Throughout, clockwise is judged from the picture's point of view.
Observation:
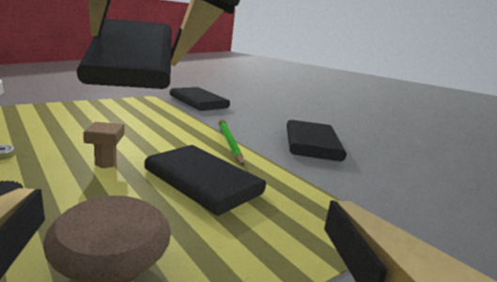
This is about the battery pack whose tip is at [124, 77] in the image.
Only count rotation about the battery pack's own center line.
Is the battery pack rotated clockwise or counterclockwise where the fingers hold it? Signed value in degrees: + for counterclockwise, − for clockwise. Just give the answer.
18
